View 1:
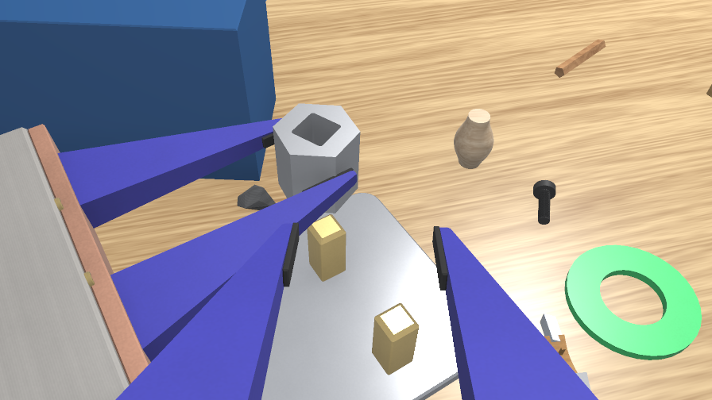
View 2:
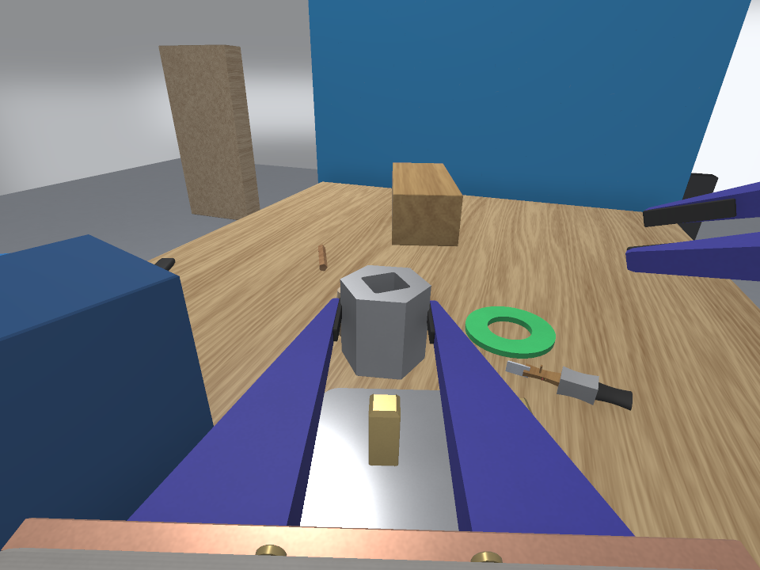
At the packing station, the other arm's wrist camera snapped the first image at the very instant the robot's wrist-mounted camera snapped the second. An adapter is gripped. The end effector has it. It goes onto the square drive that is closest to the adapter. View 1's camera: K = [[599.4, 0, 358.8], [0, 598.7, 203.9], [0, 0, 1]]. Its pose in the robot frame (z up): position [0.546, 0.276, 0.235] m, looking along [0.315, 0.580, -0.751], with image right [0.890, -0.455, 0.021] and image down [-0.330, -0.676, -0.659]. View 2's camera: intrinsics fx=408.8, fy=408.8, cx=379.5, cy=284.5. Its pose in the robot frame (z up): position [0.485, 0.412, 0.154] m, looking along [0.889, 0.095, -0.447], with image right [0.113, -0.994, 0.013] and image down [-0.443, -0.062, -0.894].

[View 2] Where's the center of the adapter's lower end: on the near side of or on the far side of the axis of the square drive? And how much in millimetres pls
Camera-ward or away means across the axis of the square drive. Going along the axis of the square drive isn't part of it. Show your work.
View 2: bottom at (382, 355), square drive at (384, 402)
View 1: bottom at (318, 186), square drive at (326, 226)
Let g be the gap along the axis, d the offset away from view 2's camera, and s the offset to the right in view 2
s ≈ -1.2 mm
In view 2 it looks 16.9 mm out along the axis: 0.74 g + 0.68 d = 16.9
In view 1 it looks -2.6 mm across the axis (right is positive): 0.88 d + 0.48 s = -2.6
Solving: g = 25.0 mm, d = -2.3 mm
Answer: Near side, 2.3 mm
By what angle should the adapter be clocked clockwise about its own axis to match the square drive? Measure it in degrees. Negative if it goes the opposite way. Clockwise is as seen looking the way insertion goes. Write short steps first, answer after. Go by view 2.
Across its bottom, its midline runs from (348, 363) to (414, 347)
Matched to the square drive, that would run from (346, 353) to (419, 356)
So it's rolled about 25° counterclockwise
Answer: +25
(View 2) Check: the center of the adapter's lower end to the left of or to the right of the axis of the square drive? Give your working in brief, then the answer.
Bottom at (382, 355), square drive at (384, 402)
Gap along the axis ≈ 25.2 mm
Pushed straight on, it lands at (381, 406)
Its miss has a component of 2.9 px left
Scale that way ≈ 2.49 px/mm
Offset = 2.9 / 2.49 = 1.2 mm
Answer: Left
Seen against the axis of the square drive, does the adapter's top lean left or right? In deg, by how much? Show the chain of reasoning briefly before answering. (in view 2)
Bottom at (382, 355)
30 mm back along its center line: (385, 282)
If it were straight, that would be at (384, 282)
The difference has a component of 1.1 px right
At about 2.96 px/mm, that's 1.1 / 2.96 = 0.4 mm
Its top leans asin(0.4 / 30) = 1° that way, so its bottom points left
Answer: Right, 1°
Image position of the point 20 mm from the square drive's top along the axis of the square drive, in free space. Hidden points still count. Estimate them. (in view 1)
(325, 194)
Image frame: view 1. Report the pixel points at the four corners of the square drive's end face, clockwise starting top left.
(309, 223), (330, 213), (343, 229), (321, 240)
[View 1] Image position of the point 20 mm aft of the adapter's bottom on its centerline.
(317, 149)
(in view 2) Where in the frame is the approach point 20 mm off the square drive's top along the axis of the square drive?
(385, 362)
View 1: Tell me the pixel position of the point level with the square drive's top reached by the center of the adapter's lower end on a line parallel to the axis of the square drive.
(319, 227)
